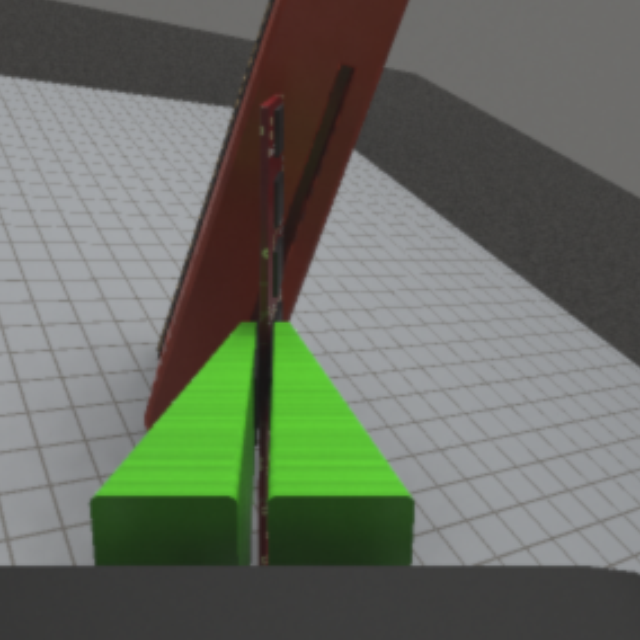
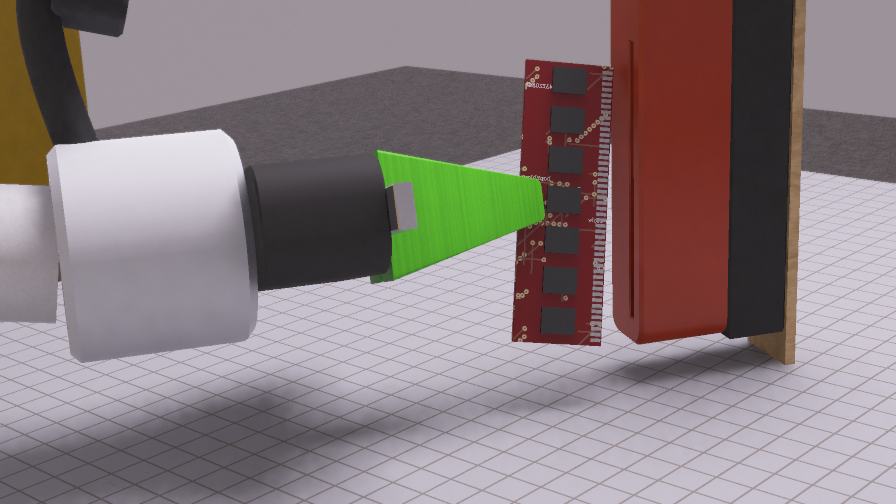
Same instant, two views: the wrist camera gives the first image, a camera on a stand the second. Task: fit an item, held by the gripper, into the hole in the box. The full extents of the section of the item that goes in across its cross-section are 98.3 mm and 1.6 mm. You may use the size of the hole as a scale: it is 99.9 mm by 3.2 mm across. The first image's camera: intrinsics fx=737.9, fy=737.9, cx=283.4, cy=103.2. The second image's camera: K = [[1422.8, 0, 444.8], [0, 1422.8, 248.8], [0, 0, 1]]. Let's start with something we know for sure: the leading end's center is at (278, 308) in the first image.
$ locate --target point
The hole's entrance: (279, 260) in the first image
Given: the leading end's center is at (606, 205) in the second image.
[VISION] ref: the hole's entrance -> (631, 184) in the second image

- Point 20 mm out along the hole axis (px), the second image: (578, 190)

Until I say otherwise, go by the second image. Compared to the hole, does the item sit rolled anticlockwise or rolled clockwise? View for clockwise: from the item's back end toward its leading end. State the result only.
Anticlockwise

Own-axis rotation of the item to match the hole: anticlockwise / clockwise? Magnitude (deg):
Clockwise, 18°
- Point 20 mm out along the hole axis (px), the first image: (278, 304)

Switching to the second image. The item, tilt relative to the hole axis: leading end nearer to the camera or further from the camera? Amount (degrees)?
Nearer, 5°

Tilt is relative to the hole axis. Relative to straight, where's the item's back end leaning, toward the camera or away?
It's leaning away from the camera.

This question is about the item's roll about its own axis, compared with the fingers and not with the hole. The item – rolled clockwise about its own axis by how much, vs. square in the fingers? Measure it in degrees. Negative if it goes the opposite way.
0
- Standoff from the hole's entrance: 10.2 mm
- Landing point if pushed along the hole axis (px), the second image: (633, 202)
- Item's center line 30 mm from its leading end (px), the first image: (264, 365)
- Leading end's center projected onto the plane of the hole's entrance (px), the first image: (278, 285)

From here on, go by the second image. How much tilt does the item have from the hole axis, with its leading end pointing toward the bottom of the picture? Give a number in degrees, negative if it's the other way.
+10

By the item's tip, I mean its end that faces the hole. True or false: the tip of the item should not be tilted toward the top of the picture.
False
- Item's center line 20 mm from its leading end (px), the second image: (551, 202)

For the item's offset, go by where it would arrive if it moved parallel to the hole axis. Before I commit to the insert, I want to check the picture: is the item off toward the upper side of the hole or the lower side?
It's off toward the lower side in the picture.

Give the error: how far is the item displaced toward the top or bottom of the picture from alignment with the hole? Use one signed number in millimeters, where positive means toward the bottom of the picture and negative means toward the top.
+6.7 mm
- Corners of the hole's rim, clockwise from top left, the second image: (629, 44), (632, 46), (633, 316), (629, 313)

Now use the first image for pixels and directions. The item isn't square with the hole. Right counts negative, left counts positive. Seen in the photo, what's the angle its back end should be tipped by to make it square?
-5°
